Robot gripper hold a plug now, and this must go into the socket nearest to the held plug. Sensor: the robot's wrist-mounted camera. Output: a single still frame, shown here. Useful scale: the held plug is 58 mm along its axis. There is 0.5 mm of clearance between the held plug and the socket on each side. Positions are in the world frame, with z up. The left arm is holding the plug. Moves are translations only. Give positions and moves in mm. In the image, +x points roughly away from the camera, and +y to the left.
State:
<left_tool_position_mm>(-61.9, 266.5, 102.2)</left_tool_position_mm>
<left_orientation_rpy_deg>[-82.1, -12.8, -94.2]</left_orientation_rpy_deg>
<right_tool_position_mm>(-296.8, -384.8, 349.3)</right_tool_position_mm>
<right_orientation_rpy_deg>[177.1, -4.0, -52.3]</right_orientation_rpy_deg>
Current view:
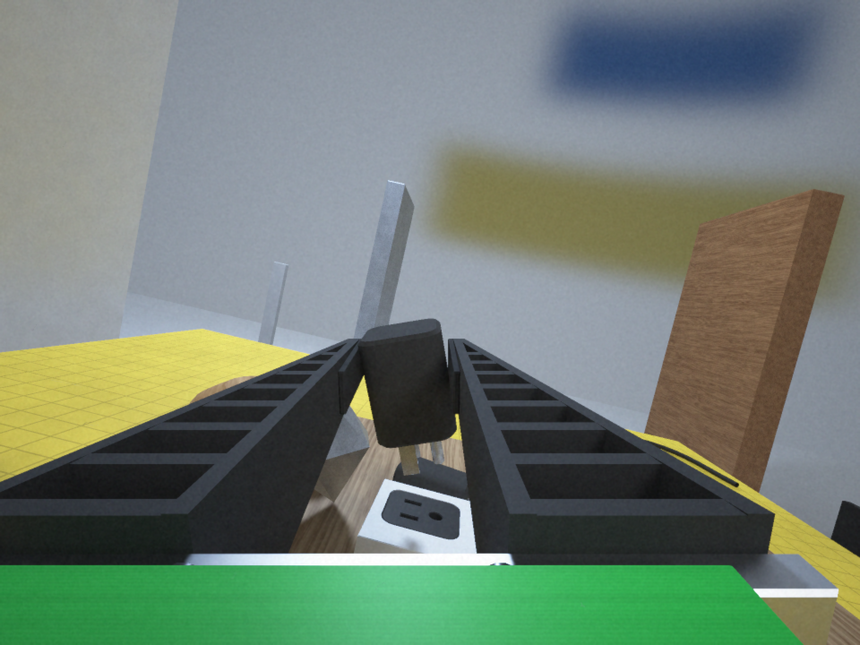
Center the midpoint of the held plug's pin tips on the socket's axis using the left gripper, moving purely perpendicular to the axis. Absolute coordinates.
(-54.0, 261.5, 102.2)
